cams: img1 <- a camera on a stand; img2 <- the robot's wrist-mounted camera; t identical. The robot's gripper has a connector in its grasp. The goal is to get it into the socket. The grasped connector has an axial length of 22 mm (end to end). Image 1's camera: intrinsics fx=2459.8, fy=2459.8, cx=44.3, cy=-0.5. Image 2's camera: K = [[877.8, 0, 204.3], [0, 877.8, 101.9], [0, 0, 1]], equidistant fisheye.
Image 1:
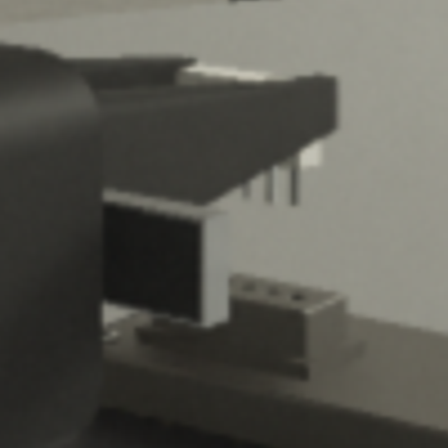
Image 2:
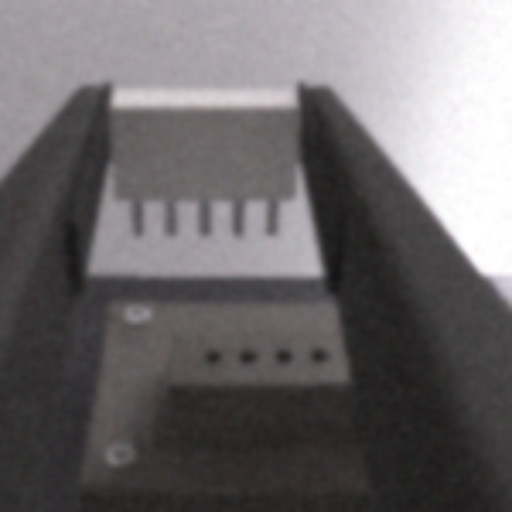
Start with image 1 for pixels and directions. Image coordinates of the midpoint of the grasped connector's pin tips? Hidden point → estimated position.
(247, 197)
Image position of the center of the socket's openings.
(247, 286)
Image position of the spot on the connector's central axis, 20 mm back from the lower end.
(248, 87)
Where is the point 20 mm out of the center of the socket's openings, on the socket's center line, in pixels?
(244, 173)
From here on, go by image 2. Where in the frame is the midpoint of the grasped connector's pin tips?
(204, 233)
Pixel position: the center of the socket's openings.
(283, 356)
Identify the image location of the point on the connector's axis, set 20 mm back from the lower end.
(204, 112)
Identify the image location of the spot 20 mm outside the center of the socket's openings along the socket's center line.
(290, 242)
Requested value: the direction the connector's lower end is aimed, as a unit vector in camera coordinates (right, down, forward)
[0.00, 0.92, 0.39]
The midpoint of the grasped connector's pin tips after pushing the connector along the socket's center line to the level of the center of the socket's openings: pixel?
(204, 288)
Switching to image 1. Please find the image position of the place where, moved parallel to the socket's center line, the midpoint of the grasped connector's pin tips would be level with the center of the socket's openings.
(248, 254)
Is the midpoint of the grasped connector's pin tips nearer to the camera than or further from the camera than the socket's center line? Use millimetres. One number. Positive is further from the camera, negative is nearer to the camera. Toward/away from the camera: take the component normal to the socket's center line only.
19.9
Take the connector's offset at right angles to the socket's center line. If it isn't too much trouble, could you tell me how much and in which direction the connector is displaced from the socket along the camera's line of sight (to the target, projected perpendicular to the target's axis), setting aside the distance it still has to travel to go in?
19.9 mm away from the camera
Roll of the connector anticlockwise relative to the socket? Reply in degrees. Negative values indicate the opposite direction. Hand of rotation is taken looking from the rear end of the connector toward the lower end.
1
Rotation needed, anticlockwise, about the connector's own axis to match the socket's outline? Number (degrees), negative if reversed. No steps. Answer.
-1
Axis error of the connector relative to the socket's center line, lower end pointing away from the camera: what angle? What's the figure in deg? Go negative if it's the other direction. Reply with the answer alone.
-2
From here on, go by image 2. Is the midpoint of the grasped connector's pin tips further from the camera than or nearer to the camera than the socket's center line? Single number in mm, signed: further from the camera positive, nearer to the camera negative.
15.8
